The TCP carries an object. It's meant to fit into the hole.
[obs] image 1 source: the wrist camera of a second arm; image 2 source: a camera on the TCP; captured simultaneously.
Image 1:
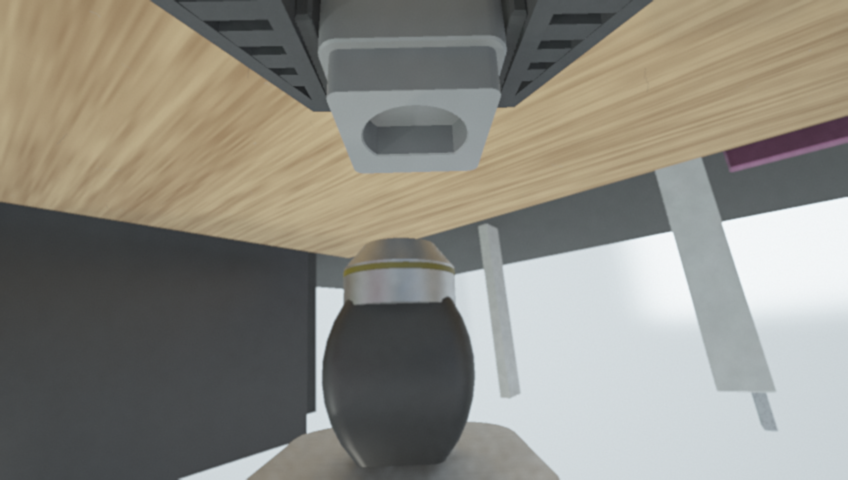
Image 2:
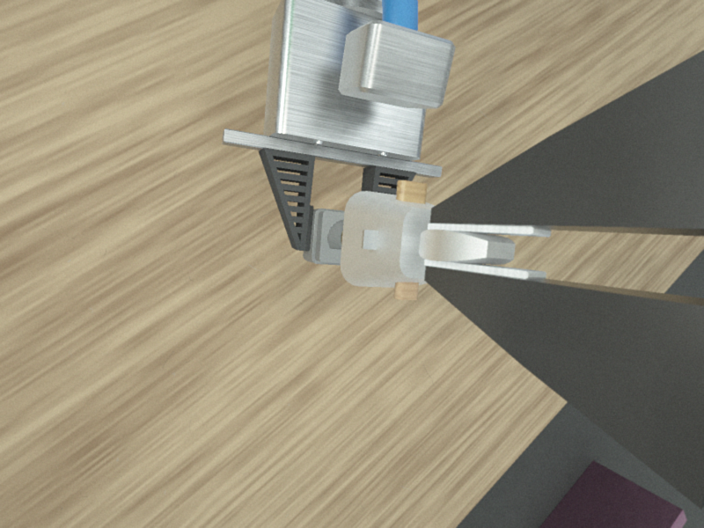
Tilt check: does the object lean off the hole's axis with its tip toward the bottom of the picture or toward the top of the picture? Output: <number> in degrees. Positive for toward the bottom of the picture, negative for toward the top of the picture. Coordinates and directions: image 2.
0
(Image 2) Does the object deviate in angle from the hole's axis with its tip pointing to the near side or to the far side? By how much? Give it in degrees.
0 degrees
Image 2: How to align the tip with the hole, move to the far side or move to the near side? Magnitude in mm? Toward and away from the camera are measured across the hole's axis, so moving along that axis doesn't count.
far side, 3.0 mm
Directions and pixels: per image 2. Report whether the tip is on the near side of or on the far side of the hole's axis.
near side
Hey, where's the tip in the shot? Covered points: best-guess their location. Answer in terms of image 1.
(399, 247)
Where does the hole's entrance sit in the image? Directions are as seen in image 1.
(415, 139)
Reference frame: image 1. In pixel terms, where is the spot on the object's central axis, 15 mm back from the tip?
(400, 347)
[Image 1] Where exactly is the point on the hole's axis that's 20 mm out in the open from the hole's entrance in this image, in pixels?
(418, 252)
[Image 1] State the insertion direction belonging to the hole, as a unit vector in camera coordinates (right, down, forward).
[-0.03, -0.96, 0.27]
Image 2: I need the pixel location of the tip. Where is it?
(355, 238)
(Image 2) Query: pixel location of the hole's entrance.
(345, 238)
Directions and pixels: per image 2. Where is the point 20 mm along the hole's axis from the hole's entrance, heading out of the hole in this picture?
(362, 239)
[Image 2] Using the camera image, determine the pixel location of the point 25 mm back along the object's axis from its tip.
(381, 240)
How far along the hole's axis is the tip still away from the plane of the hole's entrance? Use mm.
19.1 mm
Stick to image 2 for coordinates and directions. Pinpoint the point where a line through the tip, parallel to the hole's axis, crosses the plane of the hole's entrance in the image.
(339, 237)
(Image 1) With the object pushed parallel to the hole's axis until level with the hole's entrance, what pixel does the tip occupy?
(397, 138)
